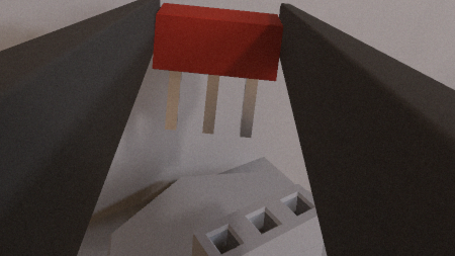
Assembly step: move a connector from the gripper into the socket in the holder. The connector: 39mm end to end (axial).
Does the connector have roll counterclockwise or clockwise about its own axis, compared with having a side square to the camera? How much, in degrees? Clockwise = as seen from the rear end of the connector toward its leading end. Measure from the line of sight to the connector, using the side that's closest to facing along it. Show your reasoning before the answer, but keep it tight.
Across its leading end, its midline runs from (165, 126) to (250, 134)
Square to the camera, that would run from (165, 125) to (250, 135)
So it's rolled about 1° counterclockwise
Answer: 1 deg counterclockwise
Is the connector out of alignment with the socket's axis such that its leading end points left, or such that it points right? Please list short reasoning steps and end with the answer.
Leading end at (208, 130)
30 mm back along its center line: (217, 41)
If it were straight, that would be at (213, 41)
The difference has a component of 3.7 px right
At about 3.23 px/mm, that's 3.7 / 3.23 = 1.1 mm
Its rear end leans asin(1.1 / 30) = 2° that way, so its leading end points left
Answer: left
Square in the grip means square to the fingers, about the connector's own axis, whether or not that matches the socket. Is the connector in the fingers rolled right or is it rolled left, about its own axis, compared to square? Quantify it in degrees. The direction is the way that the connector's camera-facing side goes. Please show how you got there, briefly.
Across its leading end, its midline runs from (165, 126) to (250, 134)
Square in the fingers, that would run from (165, 126) to (250, 134)
So it's rolled about 0°
Answer: 0 deg
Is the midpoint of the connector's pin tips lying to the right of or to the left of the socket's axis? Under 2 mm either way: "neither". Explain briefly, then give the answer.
Leading end at (208, 130), socket at (263, 219)
Gap along the axis ≈ 7.4 mm
Pushed straight in, it lands at (206, 151)
Its miss has a component of 60.8 px left
Scale that way ≈ 3.43 px/mm
Offset = 60.8 / 3.43 = 17.7 mm
Answer: left
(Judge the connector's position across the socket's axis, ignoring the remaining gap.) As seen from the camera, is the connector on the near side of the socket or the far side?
far
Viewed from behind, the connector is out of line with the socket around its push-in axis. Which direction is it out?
Clockwise
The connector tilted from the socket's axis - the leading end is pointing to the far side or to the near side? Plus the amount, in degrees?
1 deg to the near side
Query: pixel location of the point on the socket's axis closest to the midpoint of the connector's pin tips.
(265, 194)
